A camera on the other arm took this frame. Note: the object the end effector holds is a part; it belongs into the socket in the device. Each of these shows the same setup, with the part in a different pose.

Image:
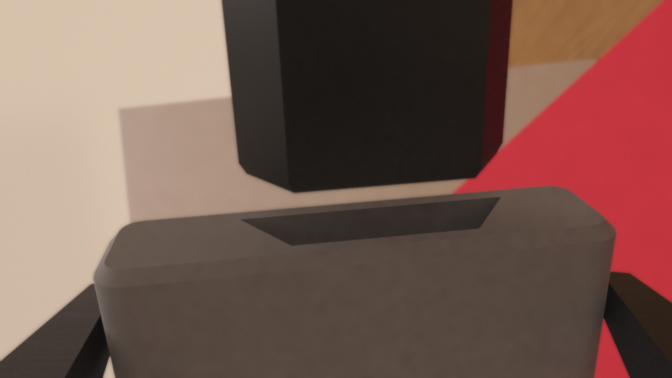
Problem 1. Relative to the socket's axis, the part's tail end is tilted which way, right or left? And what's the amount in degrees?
0 degrees

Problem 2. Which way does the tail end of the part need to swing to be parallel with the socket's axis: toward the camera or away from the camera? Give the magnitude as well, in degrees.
0 degrees

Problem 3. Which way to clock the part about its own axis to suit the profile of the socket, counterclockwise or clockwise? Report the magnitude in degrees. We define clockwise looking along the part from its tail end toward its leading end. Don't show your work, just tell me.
0 degrees

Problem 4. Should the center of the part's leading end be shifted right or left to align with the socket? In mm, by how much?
0 mm

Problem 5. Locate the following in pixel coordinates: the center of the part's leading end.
(379, 174)

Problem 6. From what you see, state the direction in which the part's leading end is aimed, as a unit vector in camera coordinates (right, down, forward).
[0.04, 0.93, 0.37]

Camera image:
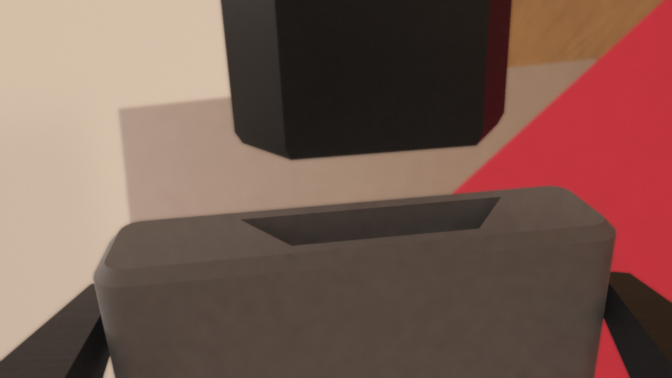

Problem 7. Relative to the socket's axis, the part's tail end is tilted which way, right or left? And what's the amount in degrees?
0 degrees

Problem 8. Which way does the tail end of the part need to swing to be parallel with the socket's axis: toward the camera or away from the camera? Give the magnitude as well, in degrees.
0 degrees

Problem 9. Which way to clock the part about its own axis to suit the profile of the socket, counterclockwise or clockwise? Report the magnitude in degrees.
0 degrees

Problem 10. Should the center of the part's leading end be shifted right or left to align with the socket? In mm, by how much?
0 mm

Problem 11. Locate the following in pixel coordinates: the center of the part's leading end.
(378, 142)

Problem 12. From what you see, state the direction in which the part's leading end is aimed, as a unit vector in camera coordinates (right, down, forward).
[0.04, 0.93, 0.37]

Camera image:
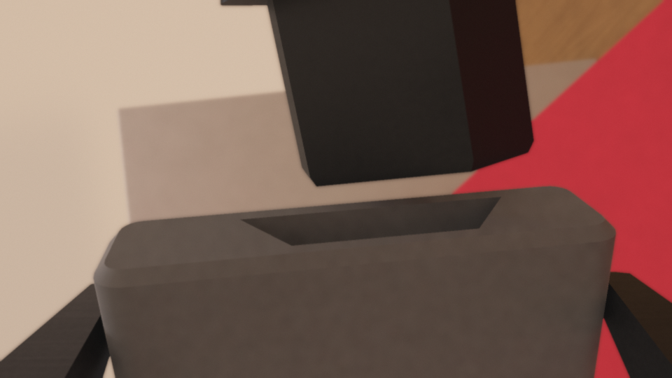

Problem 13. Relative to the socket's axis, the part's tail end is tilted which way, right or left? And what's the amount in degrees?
10 degrees left

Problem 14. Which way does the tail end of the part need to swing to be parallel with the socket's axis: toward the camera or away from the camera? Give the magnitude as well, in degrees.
9 degrees toward

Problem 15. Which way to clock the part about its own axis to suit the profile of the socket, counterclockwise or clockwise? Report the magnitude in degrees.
32 degrees counterclockwise

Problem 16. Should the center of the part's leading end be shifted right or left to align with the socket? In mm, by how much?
3 mm left

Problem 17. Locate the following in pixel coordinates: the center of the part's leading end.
(398, 172)

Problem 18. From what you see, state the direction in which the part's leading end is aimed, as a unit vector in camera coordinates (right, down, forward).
[0.20, 0.96, 0.20]
